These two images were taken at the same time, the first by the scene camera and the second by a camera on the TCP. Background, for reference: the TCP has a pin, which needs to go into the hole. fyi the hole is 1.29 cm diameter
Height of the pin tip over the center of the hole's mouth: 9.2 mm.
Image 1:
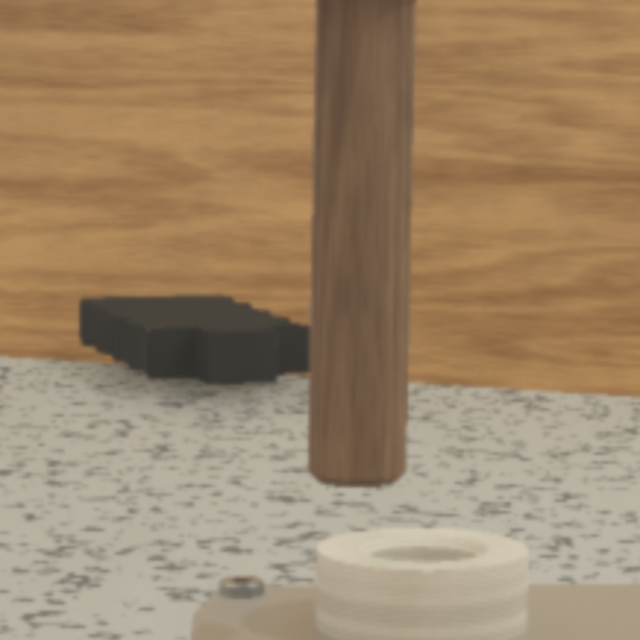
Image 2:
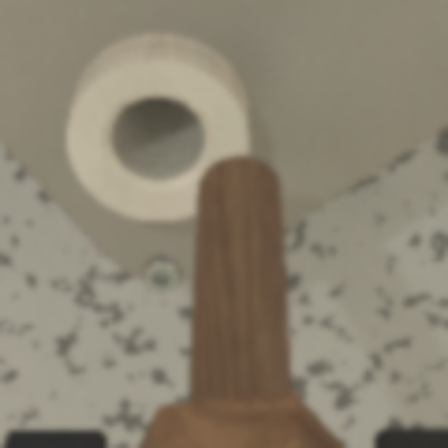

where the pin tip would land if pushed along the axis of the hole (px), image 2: (239, 155)
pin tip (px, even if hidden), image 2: (239, 188)
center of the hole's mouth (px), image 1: (423, 548)
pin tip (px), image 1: (356, 480)
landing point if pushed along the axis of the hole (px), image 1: (355, 562)
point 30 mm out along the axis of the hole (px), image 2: (146, 263)
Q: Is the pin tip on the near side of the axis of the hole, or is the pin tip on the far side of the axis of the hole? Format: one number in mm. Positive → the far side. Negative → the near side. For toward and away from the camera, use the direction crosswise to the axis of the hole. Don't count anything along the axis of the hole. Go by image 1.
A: -8.1
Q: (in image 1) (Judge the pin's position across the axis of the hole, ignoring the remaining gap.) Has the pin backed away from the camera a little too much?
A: No
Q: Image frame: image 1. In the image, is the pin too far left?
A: Yes
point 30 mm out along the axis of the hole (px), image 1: (428, 289)
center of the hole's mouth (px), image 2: (157, 143)
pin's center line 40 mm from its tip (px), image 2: (240, 374)
